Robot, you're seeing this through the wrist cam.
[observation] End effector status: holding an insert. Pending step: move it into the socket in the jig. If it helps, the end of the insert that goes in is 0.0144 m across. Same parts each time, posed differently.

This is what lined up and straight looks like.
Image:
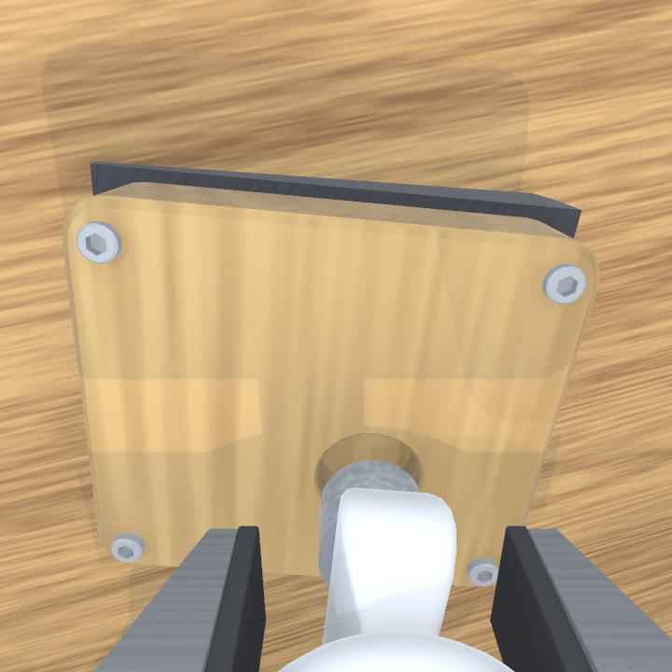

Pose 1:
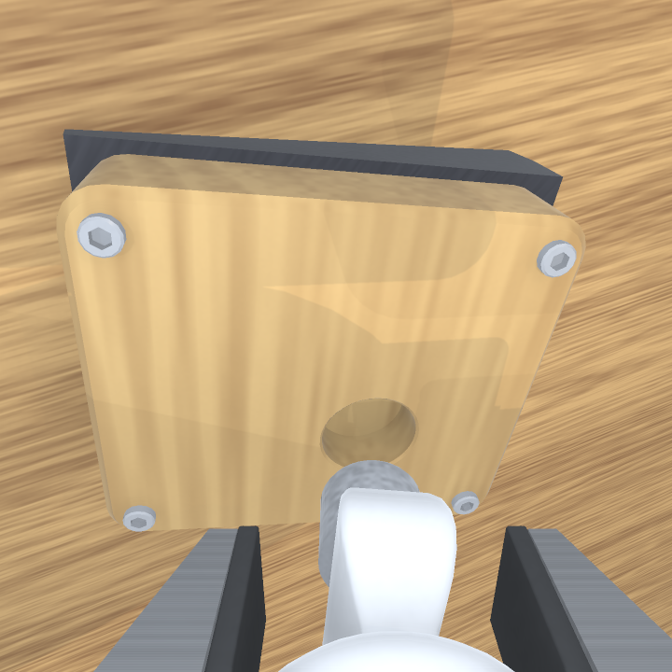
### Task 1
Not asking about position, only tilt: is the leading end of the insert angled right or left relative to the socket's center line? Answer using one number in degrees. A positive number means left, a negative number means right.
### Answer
-6
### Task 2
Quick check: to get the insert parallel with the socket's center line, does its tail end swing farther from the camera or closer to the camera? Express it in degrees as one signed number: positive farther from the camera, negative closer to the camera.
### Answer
11
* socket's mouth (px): [369, 437]
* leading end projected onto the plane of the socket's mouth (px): [355, 439]

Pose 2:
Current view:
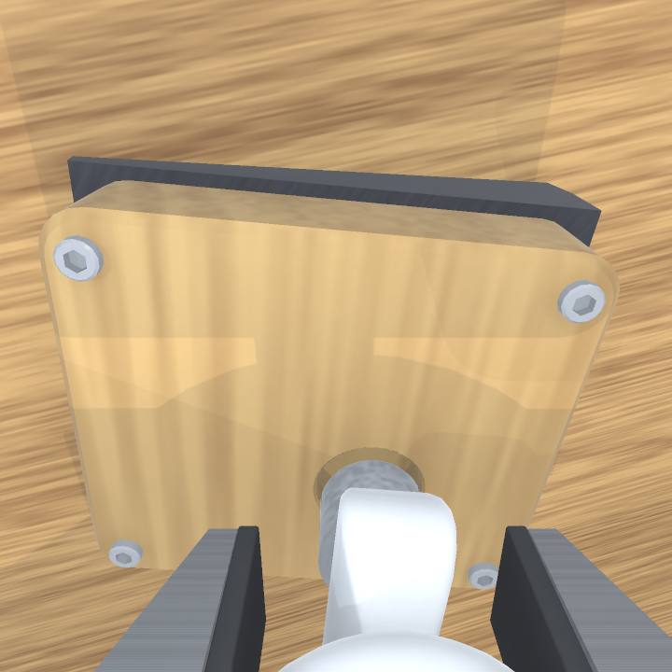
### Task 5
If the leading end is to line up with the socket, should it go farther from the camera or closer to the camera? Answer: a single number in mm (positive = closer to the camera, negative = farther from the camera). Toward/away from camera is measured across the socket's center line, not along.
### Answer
-0.5
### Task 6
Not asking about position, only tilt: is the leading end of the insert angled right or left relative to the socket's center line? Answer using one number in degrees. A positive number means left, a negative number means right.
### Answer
1
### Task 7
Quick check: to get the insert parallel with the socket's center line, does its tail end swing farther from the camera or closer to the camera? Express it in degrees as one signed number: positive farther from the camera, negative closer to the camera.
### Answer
5
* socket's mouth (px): [369, 490]
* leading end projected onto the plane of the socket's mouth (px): [369, 487]

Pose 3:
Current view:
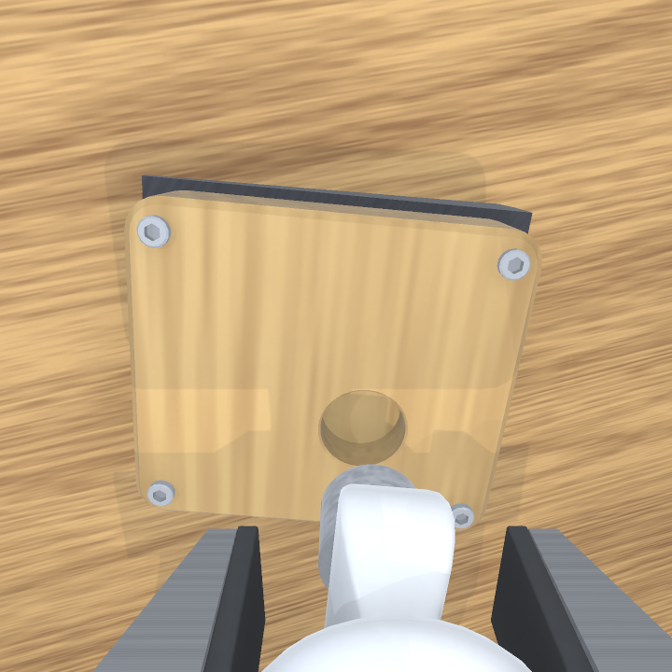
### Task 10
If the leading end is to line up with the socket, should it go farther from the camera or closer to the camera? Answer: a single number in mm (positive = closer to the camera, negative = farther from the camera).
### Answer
-0.2
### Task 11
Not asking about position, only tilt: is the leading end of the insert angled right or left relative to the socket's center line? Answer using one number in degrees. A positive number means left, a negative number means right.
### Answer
0
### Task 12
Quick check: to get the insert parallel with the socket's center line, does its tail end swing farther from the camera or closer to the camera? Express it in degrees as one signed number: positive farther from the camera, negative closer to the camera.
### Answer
0
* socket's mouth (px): [363, 430]
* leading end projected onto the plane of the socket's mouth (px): [362, 429]

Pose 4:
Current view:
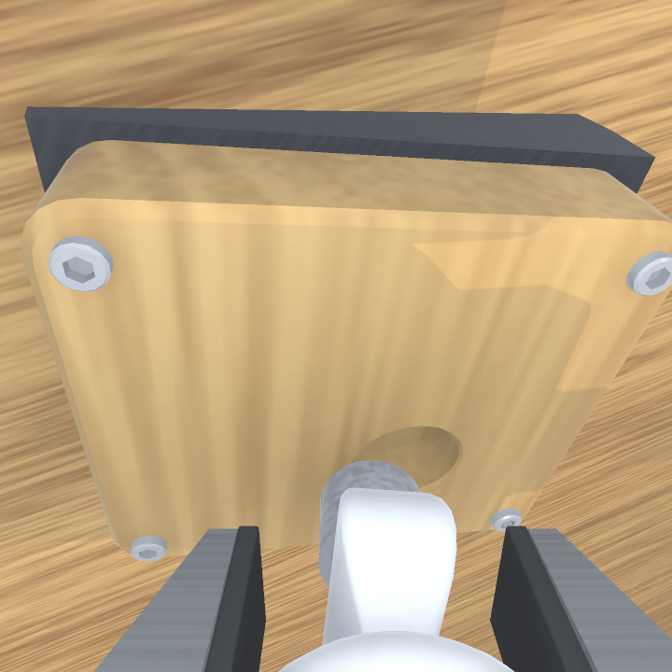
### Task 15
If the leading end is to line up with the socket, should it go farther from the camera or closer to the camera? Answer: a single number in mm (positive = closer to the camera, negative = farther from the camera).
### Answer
2.7
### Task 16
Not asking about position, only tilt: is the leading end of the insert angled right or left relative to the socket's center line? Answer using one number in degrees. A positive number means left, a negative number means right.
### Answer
-4
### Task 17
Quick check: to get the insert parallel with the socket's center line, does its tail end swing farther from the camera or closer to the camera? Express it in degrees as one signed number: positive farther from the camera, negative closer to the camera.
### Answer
18
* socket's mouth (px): [406, 464]
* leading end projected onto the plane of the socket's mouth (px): [367, 484]

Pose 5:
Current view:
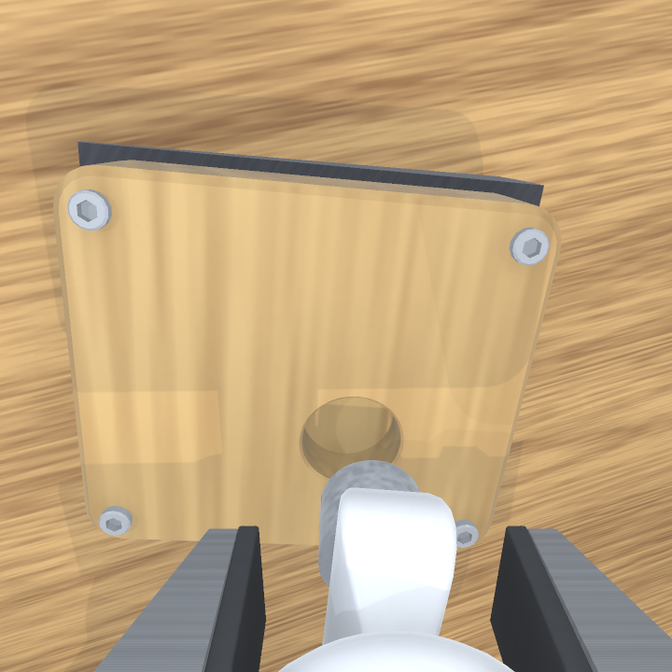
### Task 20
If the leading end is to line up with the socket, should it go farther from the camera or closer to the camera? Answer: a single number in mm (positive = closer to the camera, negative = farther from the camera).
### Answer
3.8
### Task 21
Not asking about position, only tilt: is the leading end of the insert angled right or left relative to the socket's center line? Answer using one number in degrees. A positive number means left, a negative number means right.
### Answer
-3
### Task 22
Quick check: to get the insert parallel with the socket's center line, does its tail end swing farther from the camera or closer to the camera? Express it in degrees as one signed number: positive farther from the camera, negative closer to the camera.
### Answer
-1
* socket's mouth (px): [351, 442]
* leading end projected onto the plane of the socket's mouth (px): [364, 460]

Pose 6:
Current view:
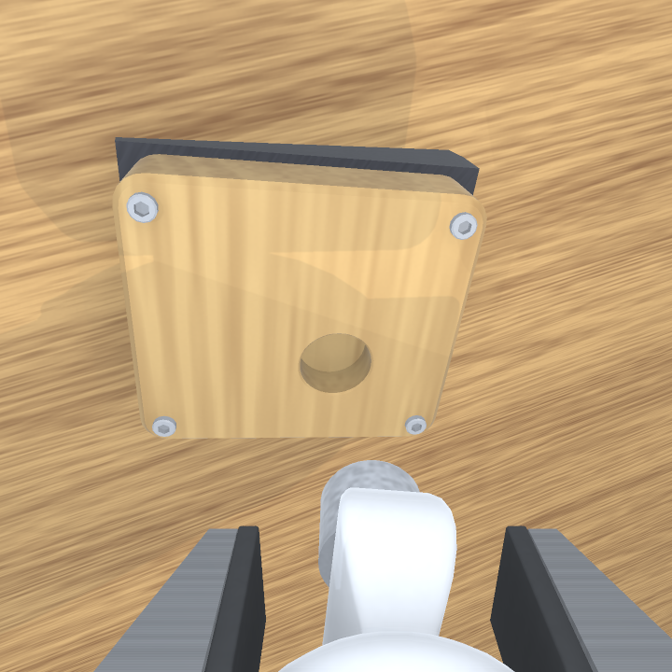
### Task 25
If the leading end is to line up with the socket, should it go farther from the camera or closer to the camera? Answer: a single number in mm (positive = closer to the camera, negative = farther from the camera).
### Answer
-5.8
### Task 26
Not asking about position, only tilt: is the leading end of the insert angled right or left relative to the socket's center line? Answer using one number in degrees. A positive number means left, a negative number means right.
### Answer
-5
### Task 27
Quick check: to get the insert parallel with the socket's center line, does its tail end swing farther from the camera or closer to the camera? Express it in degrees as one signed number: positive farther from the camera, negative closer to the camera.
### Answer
10
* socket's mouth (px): [336, 365]
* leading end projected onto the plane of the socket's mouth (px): [335, 343]

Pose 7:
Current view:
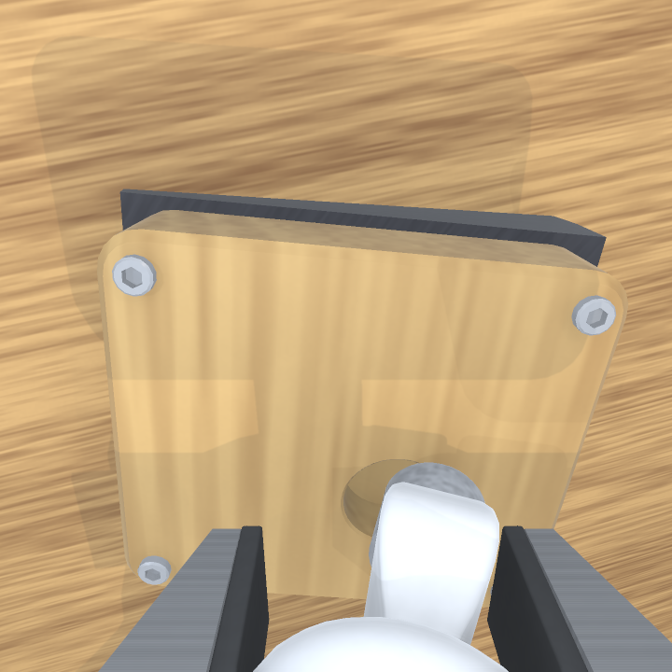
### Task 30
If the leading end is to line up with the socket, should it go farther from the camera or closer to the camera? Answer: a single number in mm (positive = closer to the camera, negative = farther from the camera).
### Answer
-2.5
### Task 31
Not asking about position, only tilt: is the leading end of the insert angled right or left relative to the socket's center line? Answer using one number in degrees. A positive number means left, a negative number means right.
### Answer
-15
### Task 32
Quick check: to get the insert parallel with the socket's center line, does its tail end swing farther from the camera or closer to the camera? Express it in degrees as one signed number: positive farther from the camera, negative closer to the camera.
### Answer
4
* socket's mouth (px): [394, 503]
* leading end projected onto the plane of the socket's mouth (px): [429, 484]
